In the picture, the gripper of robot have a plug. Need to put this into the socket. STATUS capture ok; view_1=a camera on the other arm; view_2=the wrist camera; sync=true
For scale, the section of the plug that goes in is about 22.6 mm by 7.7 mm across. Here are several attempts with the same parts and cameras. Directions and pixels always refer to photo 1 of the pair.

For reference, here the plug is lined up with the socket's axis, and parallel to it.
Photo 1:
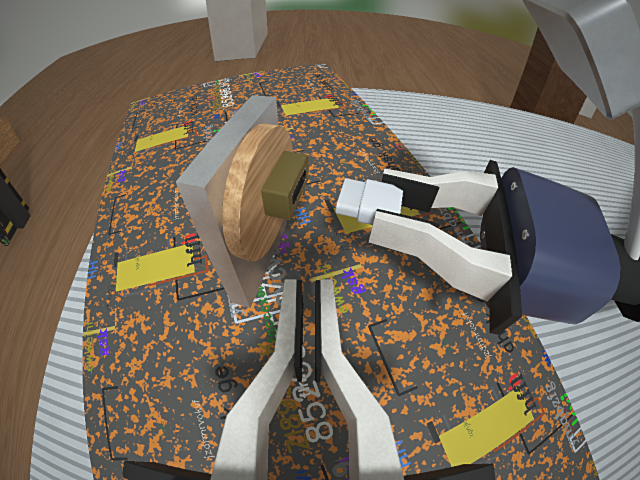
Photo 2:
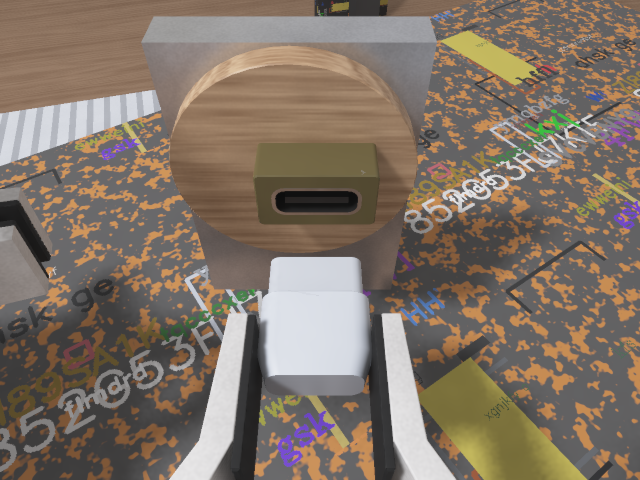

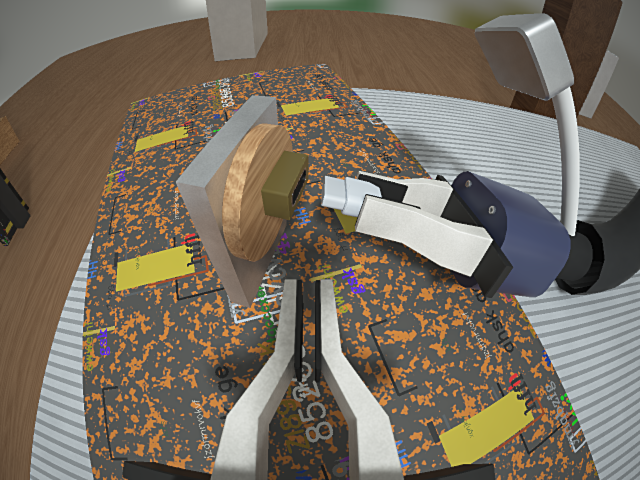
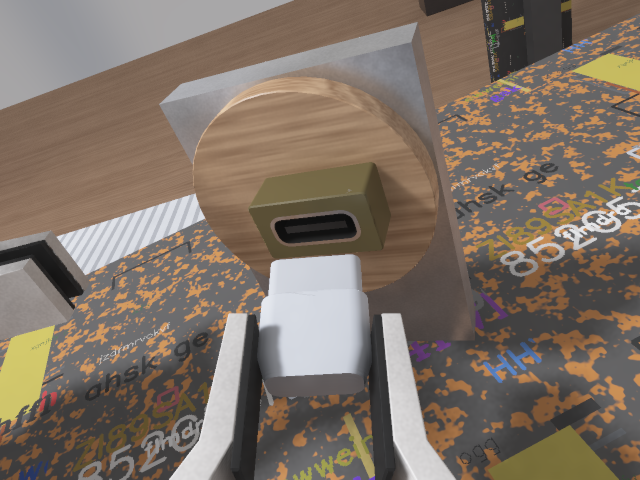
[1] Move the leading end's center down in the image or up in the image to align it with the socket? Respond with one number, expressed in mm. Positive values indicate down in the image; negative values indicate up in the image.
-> 0.7
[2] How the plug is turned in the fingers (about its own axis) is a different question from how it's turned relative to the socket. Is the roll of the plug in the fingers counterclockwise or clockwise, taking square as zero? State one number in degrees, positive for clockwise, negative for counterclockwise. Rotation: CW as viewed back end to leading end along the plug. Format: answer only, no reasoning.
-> -7
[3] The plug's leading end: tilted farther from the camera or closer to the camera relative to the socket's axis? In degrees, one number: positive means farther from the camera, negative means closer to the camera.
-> -16
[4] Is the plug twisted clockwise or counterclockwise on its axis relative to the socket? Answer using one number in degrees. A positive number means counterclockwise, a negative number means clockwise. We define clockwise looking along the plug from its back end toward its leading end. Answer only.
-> -13
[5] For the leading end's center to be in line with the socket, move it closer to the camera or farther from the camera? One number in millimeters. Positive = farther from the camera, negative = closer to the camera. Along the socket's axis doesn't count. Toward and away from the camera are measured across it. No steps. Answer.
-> -3.8
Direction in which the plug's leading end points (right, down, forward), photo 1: [-0.97, -0.19, -0.11]
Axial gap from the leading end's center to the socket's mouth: 12.5 mm

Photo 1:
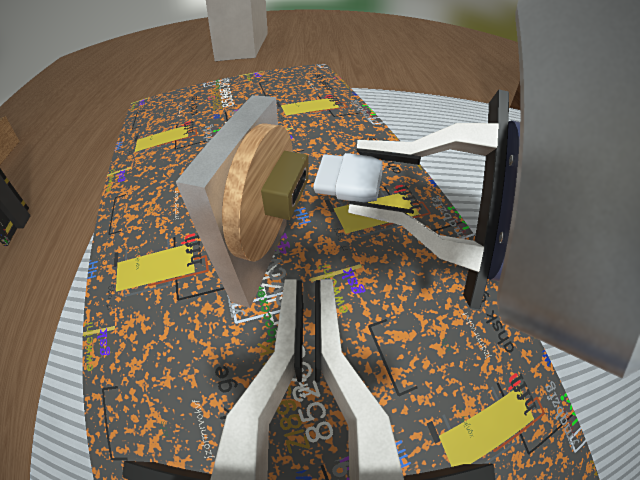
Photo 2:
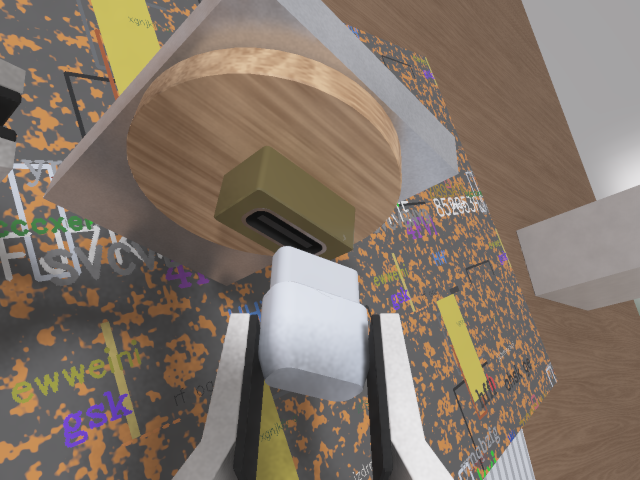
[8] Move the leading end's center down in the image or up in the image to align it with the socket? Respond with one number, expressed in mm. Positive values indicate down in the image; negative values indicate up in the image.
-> 9.1
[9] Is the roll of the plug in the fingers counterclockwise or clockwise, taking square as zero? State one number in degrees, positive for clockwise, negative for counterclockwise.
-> 30
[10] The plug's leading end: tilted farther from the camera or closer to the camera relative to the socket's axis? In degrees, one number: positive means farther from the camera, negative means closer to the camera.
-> 7
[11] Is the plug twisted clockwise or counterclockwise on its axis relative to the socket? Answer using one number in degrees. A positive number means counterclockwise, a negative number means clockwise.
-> 15
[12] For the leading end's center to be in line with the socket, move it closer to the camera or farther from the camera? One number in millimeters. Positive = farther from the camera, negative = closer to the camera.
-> 1.1
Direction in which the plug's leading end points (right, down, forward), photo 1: [-0.94, -0.16, 0.29]
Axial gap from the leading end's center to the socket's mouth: 9.8 mm

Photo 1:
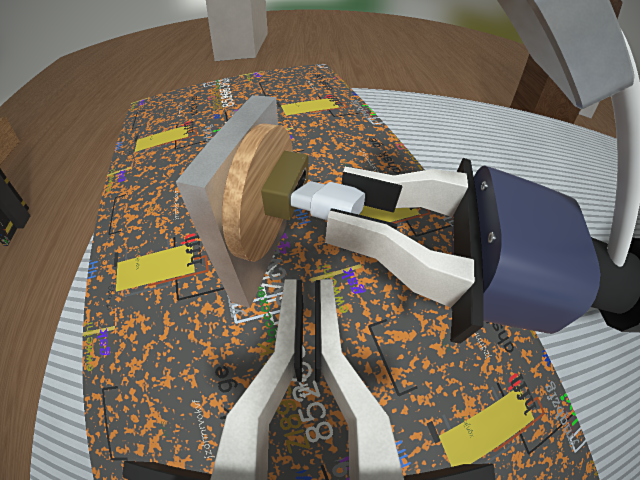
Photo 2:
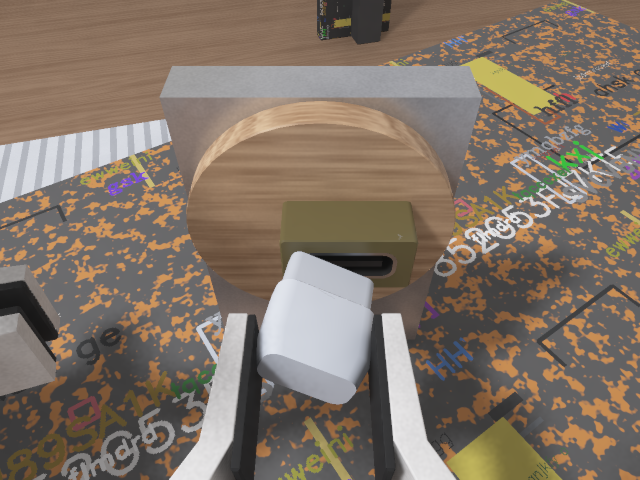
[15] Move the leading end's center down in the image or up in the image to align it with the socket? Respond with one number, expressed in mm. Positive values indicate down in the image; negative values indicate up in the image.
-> -3.3
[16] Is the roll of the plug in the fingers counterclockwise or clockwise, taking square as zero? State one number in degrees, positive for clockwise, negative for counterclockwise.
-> 21
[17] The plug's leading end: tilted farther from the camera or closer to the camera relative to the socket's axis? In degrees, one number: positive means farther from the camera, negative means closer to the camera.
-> 12
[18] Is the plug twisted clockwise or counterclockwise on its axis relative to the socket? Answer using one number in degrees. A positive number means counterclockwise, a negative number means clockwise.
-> -20
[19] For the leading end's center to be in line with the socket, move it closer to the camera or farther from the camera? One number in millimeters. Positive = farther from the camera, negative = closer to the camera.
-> 2.9
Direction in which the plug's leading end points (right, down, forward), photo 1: [-0.89, -0.27, 0.37]
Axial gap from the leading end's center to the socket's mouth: 2.5 mm

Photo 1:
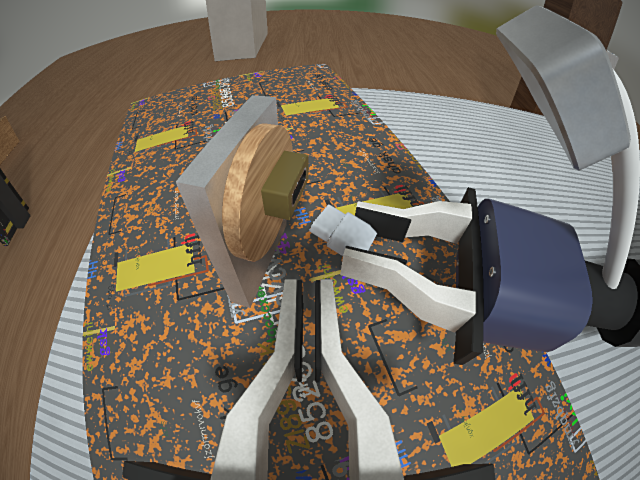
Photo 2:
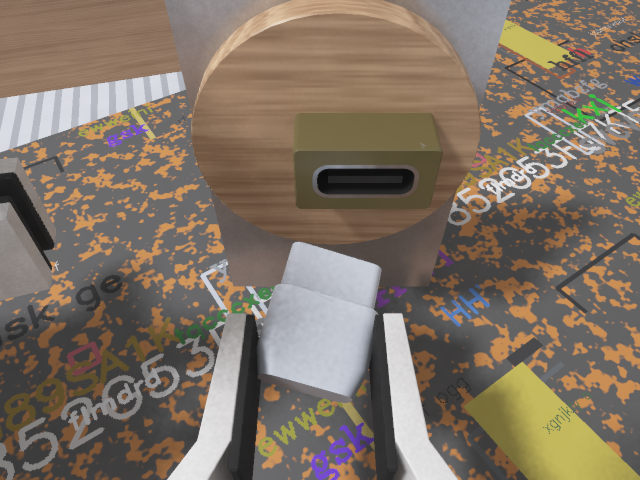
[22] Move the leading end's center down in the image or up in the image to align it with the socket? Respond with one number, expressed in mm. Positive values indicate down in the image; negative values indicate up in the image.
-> -14.1
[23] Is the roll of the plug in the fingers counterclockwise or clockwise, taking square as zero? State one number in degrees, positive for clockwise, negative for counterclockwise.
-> 12
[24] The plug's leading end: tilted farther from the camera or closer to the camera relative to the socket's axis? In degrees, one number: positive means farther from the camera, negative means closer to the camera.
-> 0
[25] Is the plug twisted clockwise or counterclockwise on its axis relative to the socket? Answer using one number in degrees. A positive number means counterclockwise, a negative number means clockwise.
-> -13
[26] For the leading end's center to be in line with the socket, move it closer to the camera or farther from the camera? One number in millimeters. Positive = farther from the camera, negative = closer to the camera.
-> -5.0
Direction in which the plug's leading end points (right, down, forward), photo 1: [-0.85, -0.52, 0.12]
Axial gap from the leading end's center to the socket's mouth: 13.4 mm

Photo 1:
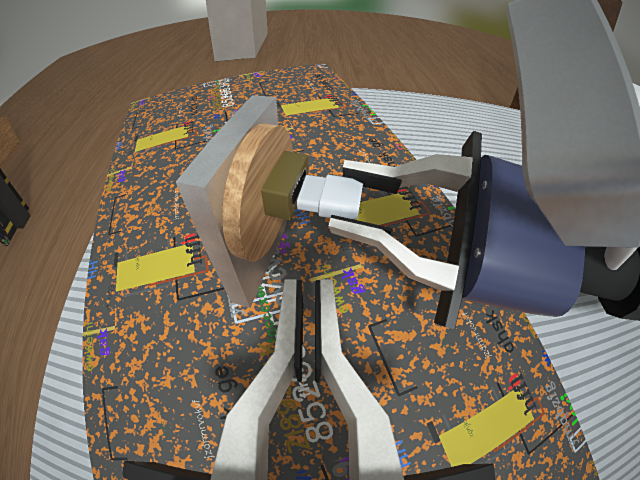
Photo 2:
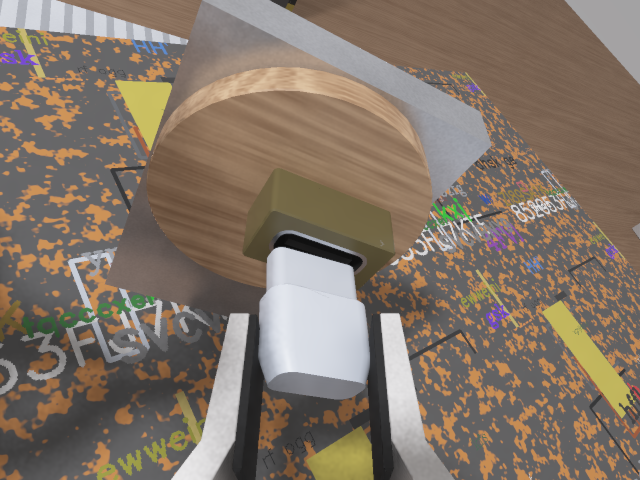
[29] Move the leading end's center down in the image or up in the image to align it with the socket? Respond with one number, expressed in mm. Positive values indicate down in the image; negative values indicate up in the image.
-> -2.4
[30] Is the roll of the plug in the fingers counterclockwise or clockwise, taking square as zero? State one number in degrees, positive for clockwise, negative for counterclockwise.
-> 29
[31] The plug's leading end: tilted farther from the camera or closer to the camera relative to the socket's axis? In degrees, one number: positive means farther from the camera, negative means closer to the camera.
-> -3
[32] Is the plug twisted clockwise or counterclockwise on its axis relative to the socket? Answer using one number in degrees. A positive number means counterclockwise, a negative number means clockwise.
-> 0
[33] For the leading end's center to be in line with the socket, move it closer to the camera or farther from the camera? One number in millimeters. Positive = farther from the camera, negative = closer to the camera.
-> -1.1
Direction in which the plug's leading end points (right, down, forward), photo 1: [-0.98, -0.17, 0.12]
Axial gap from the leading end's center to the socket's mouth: 1.7 mm
